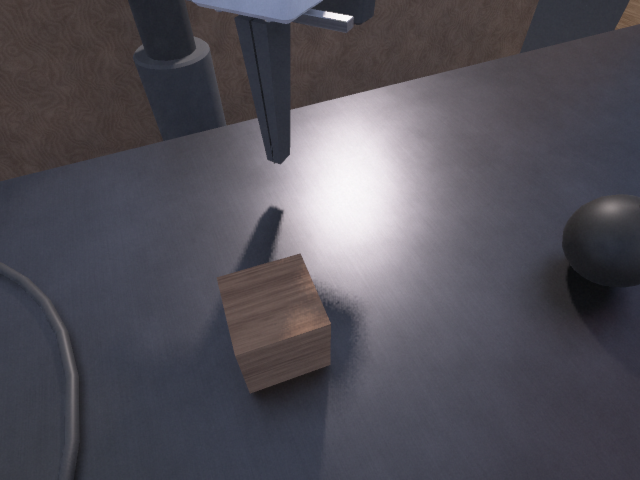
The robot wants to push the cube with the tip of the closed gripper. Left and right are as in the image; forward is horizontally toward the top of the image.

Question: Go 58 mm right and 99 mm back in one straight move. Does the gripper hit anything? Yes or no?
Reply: No
